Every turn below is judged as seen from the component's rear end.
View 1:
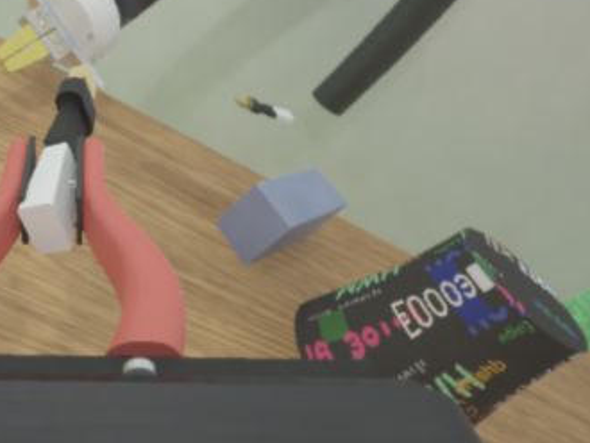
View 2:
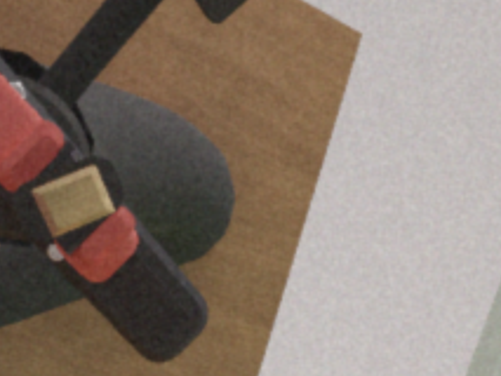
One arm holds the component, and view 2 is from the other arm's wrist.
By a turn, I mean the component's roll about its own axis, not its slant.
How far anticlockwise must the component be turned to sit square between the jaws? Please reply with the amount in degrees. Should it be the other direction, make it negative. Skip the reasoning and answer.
-20
